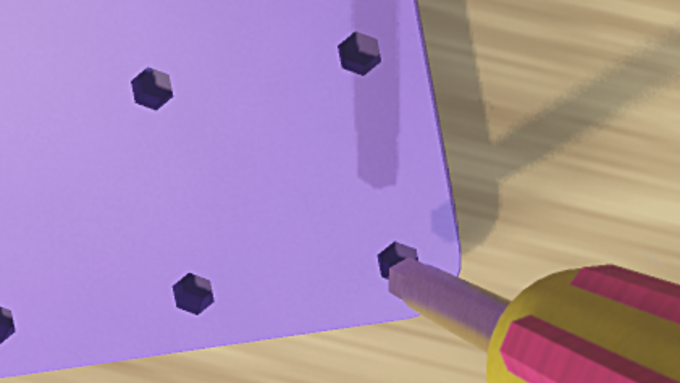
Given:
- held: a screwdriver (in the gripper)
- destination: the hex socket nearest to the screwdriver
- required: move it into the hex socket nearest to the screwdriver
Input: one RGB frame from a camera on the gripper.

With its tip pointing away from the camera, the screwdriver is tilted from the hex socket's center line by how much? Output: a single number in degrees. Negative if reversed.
12
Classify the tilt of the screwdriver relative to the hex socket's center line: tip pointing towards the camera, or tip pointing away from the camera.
Away
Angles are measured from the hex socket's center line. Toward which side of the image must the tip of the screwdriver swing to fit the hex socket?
Right
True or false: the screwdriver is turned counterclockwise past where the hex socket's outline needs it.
False
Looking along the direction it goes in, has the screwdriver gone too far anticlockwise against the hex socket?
No
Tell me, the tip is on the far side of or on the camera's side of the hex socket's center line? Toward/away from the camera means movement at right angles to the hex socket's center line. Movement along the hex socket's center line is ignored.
Camera's side
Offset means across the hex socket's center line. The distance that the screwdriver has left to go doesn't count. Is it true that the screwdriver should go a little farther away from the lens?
Yes
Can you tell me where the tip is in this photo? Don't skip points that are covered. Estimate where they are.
(407, 280)
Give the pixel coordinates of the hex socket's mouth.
(398, 263)
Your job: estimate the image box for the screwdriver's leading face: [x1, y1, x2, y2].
[390, 261, 425, 299]
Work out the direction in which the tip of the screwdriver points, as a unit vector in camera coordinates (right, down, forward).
[-0.10, 0.10, 0.99]
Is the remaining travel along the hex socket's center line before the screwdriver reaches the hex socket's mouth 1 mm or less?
No
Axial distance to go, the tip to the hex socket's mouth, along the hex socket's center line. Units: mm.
19.0 mm
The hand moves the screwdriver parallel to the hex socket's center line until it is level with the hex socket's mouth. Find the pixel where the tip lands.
(406, 240)
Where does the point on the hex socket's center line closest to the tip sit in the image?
(399, 304)
